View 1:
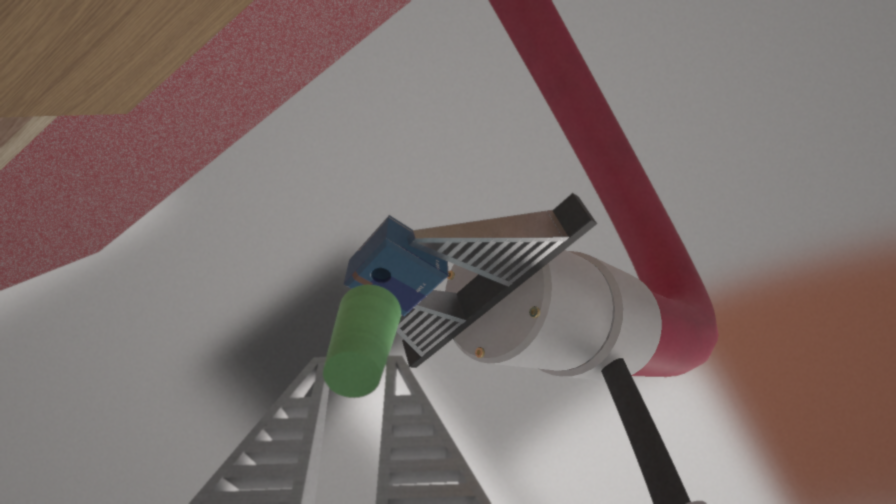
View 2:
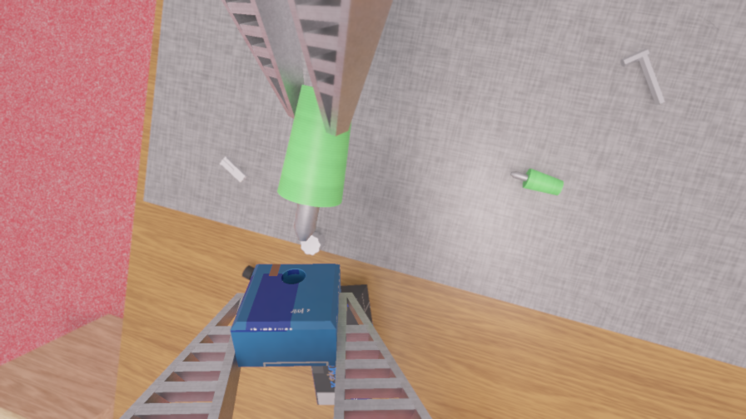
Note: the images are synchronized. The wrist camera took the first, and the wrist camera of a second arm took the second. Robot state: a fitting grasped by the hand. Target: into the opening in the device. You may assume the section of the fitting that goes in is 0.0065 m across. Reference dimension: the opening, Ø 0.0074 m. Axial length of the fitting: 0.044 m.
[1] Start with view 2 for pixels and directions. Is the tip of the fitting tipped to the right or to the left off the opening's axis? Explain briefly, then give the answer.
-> Tip at [302, 239]
30 mm back along its center line: [319, 142]
If it were straight, that would be at [295, 144]
The difference has a component of 25.5 px to the right
At about 3.73 px/mm, that's 25.5 / 3.73 = 6.8 mm
Its rear end leans asin(6.8 / 30) = 13° that way, so its tip points to the left
Answer: left
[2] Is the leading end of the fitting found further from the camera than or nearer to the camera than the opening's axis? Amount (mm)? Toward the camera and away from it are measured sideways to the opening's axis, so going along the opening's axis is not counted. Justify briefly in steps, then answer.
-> View 2: tip at [302, 239], opening at [293, 276]
View 1: tip at [376, 289], opening at [380, 275]
Let g be the gap along the axis, d the offset away from view 2's camera, and s the offset to the right in view 2
s ≈ 3.7 mm
In view 2 it looks 10.5 mm out along the axis: 0.78 g + 0.62 d - 0.01 s = 10.5
In view 1 it looks -0.8 mm across the axis (right is positive): -0.95 d + 0.31 s = -0.8
Solving: g = 11.9 mm, d = 2.0 mm
Answer: 2.0 mm further
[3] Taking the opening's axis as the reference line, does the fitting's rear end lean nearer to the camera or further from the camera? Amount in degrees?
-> 8° further
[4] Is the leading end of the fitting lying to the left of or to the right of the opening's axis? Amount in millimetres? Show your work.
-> Tip at [302, 239], opening at [293, 276]
Gap along the axis ≈ 11.8 mm
Pushed straight in, it lands at [305, 270]
Its miss has a component of 12.0 px to the right
Scale that way ≈ 3.25 px/mm
Offset = 12.0 / 3.25 = 3.7 mm
Answer: 3.7 mm right
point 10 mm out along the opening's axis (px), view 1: [378, 295]
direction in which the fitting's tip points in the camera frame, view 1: [-0.02, -0.40, 0.92]
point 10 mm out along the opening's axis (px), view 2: [290, 249]
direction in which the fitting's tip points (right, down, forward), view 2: [-0.22, 0.93, 0.29]
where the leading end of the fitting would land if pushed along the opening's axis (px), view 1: [379, 266]
